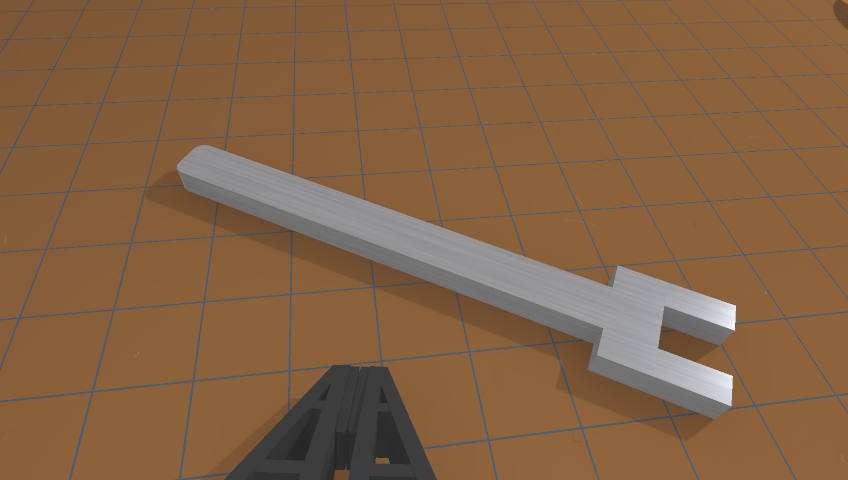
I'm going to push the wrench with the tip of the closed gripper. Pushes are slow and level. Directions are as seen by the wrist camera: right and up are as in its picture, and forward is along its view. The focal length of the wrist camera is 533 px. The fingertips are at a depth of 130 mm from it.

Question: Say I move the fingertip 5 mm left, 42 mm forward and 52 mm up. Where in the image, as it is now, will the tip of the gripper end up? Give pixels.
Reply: [360, 187]

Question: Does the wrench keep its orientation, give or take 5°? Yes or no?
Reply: No

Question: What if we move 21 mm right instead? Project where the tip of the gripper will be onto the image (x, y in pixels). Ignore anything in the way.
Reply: [447, 382]

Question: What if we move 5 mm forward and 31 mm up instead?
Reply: [362, 256]
